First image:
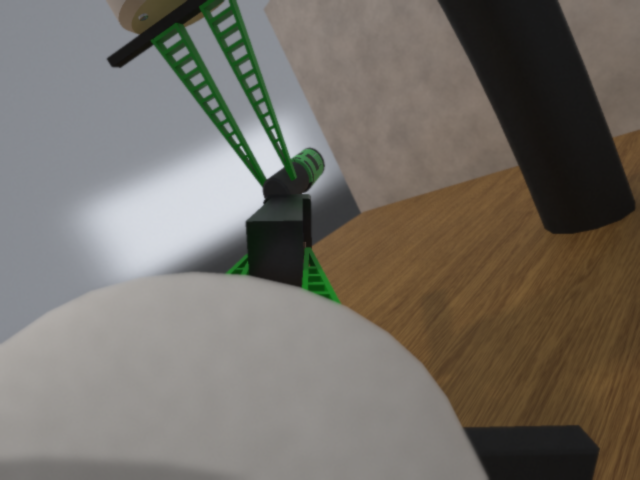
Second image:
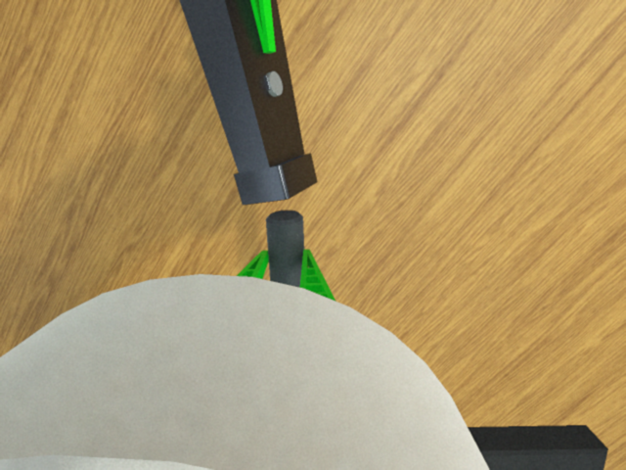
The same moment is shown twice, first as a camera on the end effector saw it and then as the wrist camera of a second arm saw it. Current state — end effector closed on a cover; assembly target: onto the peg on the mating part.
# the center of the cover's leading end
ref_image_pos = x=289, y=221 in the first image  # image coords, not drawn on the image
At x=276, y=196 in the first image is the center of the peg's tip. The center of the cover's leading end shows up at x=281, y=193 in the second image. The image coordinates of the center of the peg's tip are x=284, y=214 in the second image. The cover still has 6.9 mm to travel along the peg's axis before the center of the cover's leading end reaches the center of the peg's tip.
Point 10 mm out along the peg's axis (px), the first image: x=272, y=200
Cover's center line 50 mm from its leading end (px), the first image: x=283, y=244
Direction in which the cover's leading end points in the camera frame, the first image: [-0.01, -0.28, 0.96]
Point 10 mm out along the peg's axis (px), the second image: x=283, y=193
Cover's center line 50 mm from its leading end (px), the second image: x=254, y=87
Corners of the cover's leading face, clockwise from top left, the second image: x=240, y=205, x=275, y=188, x=319, y=181, x=288, y=199
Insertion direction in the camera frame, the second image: [0.03, 0.95, 0.30]
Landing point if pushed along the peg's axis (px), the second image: x=282, y=207
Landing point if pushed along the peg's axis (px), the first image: x=292, y=217

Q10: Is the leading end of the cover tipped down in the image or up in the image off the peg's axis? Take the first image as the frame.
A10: Down

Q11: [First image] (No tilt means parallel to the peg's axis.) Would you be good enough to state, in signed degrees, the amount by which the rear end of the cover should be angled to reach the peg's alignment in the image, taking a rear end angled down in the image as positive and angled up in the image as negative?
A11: +5°

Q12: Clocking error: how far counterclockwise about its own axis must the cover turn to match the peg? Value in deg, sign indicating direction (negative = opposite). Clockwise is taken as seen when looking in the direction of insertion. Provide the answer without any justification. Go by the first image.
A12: 26

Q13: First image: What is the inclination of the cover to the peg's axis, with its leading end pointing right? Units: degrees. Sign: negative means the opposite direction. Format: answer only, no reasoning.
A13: -10

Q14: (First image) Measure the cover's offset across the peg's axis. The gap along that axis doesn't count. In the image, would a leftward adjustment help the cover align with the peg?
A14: Yes

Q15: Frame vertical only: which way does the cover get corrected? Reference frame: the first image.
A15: Toward the top

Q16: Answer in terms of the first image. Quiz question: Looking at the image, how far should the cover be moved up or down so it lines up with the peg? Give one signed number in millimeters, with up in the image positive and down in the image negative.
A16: +13.6 mm

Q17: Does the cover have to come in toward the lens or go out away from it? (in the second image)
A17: in
